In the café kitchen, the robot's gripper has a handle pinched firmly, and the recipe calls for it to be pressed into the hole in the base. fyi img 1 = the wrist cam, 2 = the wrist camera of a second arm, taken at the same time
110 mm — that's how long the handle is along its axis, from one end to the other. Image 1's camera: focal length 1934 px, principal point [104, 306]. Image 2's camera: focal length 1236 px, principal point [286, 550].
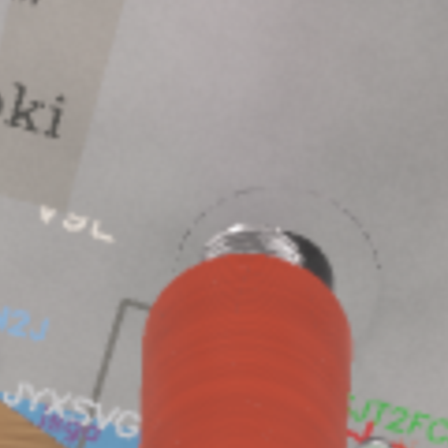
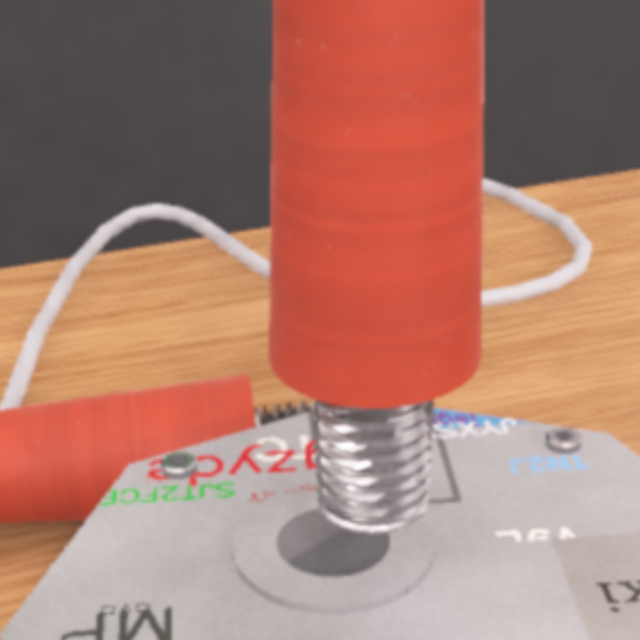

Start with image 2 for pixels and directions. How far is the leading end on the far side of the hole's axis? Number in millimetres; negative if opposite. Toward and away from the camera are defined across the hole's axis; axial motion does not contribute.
-5
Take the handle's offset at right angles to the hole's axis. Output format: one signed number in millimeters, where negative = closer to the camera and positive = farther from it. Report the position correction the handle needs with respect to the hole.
5
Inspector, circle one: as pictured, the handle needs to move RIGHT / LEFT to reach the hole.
Left
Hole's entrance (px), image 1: [276, 283]
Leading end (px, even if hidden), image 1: [250, 272]
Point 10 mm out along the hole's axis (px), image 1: [275, 313]
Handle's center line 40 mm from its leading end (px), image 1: [244, 409]
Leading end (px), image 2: [372, 502]
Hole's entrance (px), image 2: [333, 540]
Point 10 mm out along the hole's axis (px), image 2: [332, 485]
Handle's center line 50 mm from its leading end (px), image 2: [376, 149]
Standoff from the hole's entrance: 10 mm
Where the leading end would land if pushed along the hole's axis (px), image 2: [372, 560]
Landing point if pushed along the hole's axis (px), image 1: [252, 243]
